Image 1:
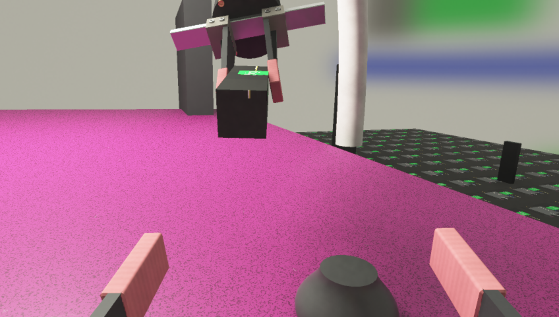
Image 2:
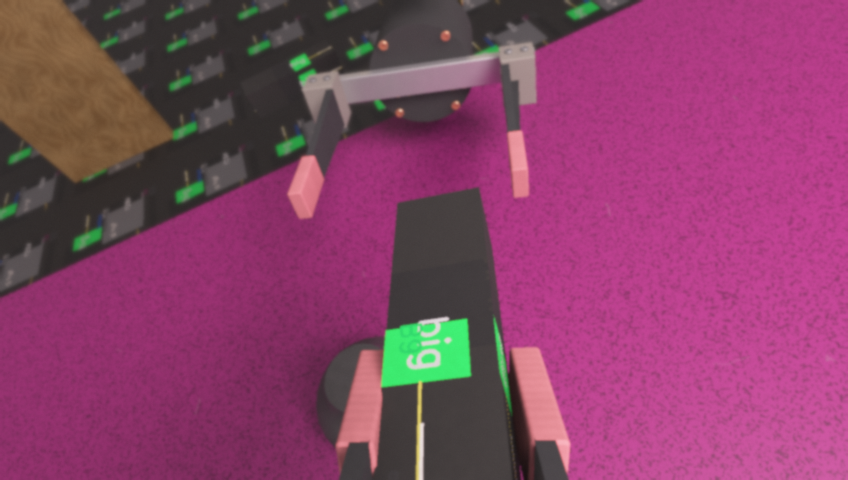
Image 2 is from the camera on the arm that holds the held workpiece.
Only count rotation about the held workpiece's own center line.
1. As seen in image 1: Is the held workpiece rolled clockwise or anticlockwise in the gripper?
clockwise

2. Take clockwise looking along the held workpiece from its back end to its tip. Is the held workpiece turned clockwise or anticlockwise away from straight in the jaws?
anticlockwise

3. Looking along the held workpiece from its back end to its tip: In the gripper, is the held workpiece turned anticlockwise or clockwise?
anticlockwise
